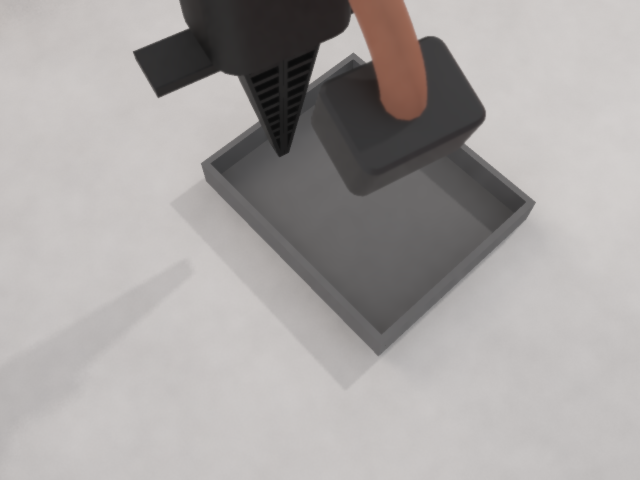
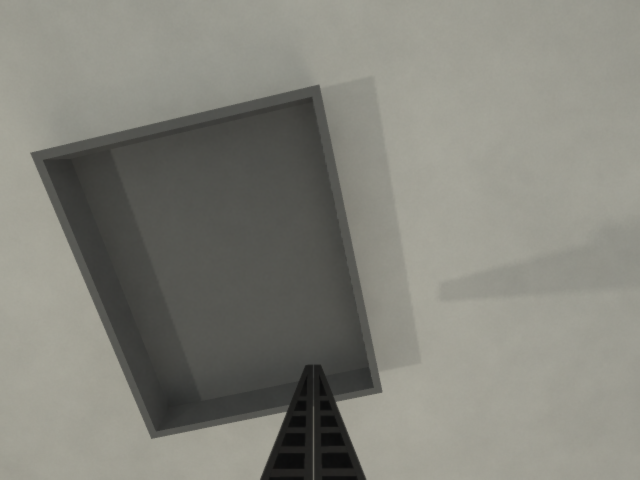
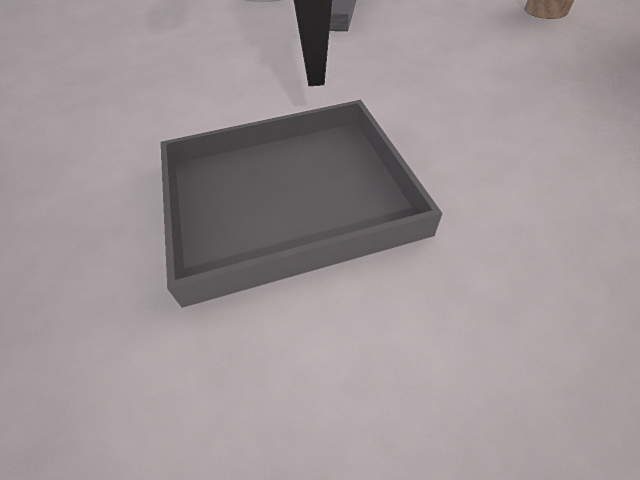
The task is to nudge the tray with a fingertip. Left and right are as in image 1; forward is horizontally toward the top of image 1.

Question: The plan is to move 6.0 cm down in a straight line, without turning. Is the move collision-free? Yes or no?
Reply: No
